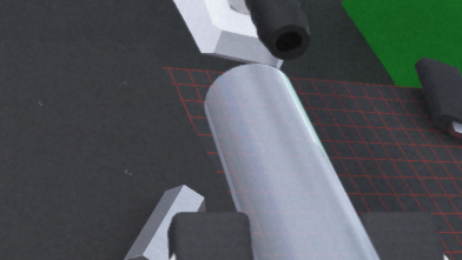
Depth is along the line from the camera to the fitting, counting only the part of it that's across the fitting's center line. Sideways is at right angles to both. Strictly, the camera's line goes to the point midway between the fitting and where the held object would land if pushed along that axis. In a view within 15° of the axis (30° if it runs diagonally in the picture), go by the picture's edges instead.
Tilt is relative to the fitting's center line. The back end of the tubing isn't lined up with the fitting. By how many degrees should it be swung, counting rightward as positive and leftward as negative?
-2°
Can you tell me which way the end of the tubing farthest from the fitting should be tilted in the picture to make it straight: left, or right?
Left
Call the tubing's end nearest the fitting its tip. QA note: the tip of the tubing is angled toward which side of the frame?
Left
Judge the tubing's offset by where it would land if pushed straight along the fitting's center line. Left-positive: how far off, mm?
9.9 mm
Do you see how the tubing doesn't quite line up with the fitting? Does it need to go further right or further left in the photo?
It needs to go further right.
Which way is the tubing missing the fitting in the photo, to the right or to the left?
It's missing it to the left.
